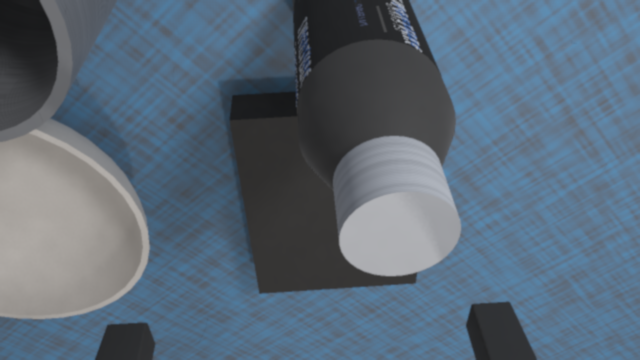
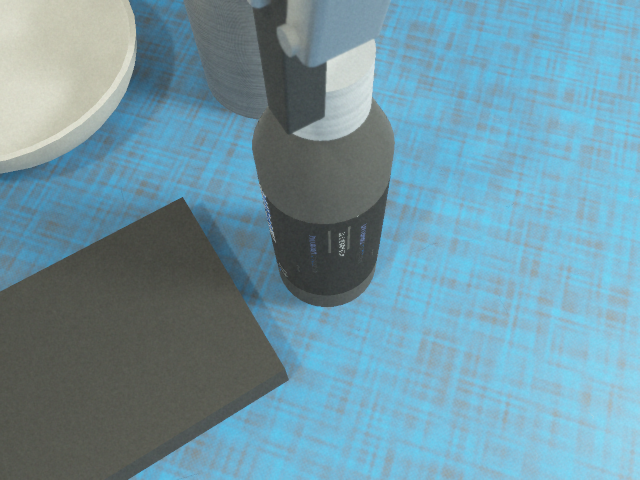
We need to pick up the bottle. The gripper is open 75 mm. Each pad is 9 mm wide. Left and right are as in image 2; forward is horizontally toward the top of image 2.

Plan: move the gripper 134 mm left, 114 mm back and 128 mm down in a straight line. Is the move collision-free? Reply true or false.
false
